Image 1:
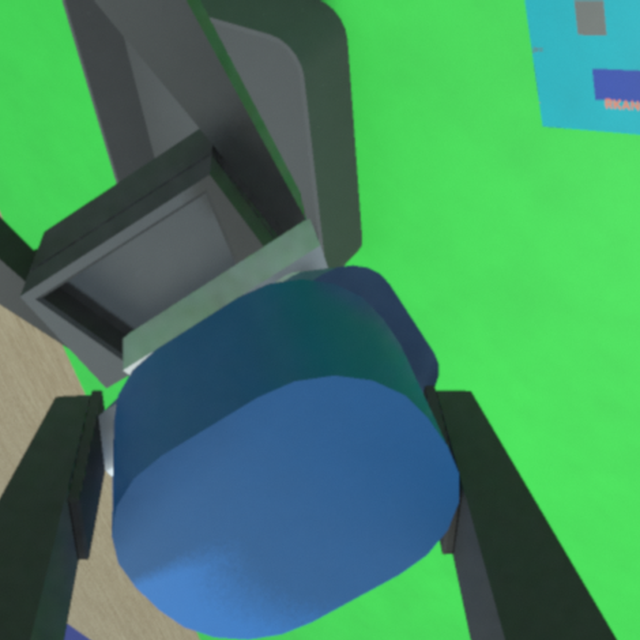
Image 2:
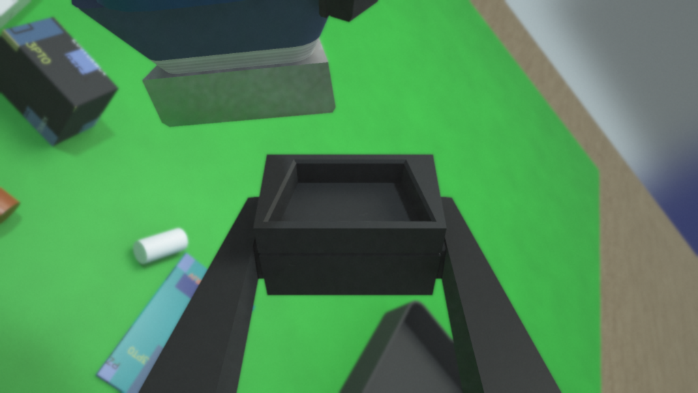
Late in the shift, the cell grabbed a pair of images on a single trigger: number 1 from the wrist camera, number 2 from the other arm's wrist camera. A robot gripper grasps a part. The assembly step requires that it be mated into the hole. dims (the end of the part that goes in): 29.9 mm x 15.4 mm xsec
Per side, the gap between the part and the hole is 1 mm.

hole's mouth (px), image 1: [154, 289]
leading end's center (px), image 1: [245, 317]
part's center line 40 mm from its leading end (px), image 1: [283, 498]
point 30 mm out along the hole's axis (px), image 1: [136, 400]
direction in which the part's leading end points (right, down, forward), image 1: [-0.11, -0.53, 0.84]
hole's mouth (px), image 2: [349, 188]
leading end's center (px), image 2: [256, 95]
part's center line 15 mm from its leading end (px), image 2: [232, 16]
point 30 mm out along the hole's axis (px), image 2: [349, 59]
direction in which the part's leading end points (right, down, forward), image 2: [0.12, 0.71, 0.70]
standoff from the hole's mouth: 22.0 mm
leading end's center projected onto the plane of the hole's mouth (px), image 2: [270, 184]
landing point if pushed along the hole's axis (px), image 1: [246, 242]
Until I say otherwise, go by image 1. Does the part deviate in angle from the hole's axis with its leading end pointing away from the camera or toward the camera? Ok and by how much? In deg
away, 4.0 degrees
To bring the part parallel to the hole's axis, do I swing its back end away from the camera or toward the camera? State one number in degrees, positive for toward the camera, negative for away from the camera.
-4.0
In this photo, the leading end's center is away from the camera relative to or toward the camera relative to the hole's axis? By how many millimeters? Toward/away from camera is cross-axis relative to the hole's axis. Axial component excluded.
toward, 9.9 mm
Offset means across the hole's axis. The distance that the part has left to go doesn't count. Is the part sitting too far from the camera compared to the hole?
No
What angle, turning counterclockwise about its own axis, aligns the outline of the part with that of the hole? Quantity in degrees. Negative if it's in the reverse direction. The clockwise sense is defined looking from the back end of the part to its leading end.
1.2
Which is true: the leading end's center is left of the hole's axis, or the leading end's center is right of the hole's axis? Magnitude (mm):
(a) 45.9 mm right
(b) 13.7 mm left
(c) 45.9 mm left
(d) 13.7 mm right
d
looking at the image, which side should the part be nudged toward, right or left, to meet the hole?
left
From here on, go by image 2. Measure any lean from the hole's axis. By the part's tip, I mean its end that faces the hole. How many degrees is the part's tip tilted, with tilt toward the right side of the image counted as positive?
6.8°
